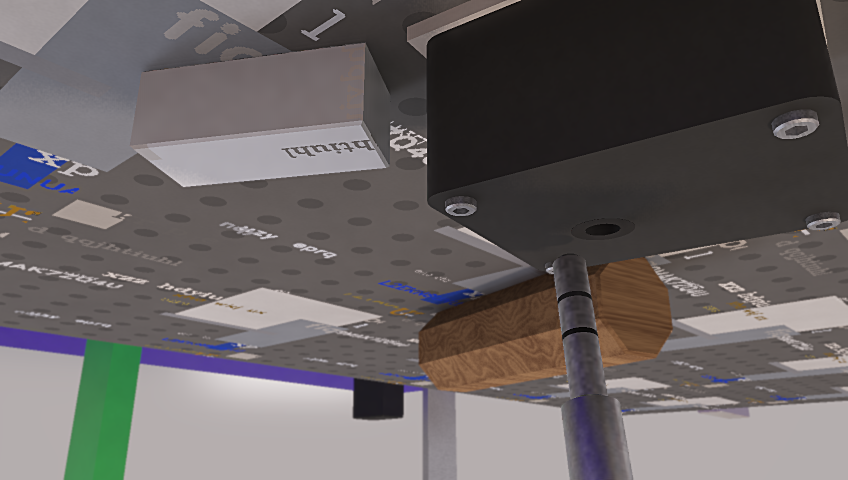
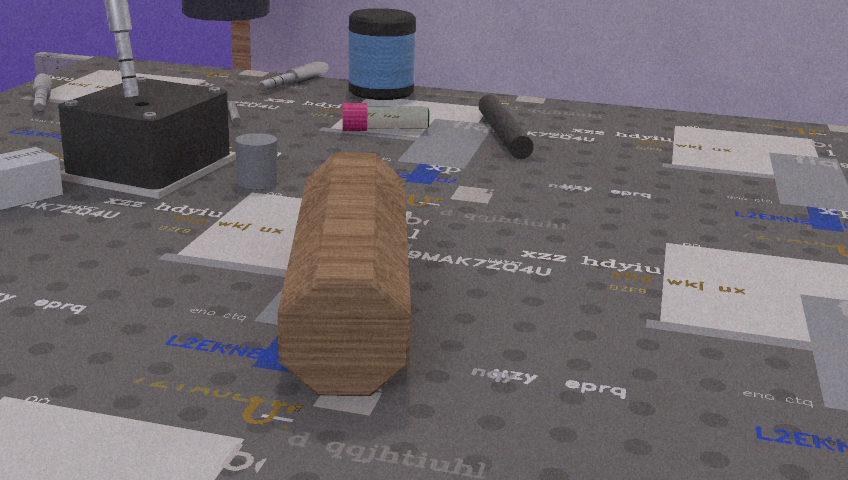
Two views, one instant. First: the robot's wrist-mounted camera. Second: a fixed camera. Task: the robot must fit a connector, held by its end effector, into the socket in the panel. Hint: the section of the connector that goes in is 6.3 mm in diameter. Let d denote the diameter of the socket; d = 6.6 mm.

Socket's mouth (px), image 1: (602, 229)
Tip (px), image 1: (568, 259)
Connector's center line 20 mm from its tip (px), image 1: (582, 352)
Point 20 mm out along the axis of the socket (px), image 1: (612, 332)
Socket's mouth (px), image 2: (142, 104)
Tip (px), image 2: (132, 98)
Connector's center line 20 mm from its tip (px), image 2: (124, 53)
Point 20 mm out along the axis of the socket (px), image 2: (138, 60)
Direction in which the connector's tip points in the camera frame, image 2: [0.12, 0.98, 0.16]
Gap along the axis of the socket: 4.5 mm
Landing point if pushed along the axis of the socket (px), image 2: (133, 108)
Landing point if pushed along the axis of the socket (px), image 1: (566, 238)
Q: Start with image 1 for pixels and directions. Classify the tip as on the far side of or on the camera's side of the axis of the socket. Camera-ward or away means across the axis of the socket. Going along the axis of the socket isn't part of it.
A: Far side
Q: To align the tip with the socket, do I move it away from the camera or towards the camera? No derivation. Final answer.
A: Towards
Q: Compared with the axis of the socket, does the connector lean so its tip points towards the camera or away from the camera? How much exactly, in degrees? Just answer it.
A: 15 degrees away
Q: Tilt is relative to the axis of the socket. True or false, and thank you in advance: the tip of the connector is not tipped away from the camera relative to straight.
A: False
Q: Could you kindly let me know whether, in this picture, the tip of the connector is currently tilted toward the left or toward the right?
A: The tip is tilted toward the left.
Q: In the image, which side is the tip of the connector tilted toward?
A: Left
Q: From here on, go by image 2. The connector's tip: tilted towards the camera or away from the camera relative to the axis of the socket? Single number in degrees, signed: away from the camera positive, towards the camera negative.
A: -15
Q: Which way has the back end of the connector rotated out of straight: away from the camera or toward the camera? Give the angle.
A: Away from the camera, 15°
